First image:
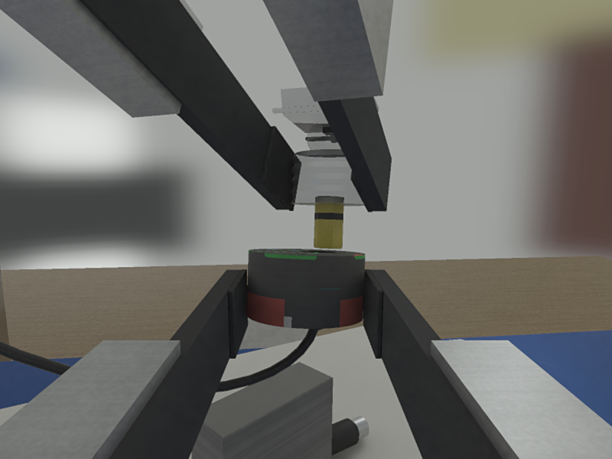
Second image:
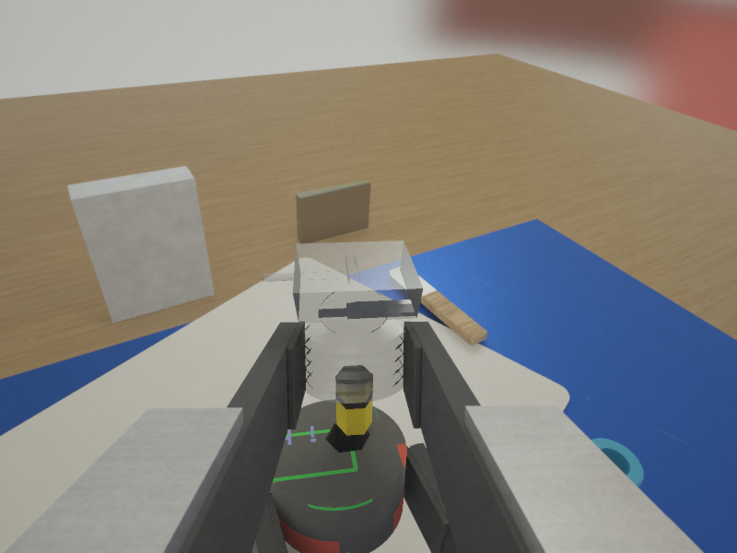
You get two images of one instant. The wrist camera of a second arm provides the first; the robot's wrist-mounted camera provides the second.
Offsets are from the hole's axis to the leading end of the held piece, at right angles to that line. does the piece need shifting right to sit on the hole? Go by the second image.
no
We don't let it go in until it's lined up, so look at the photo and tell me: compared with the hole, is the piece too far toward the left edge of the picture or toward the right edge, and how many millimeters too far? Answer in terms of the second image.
Toward the right edge, 2.3 mm
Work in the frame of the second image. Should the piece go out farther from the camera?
No
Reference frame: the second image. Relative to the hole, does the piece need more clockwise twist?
No.
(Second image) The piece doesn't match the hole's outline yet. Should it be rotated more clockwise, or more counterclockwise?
It should be rotated more counterclockwise.
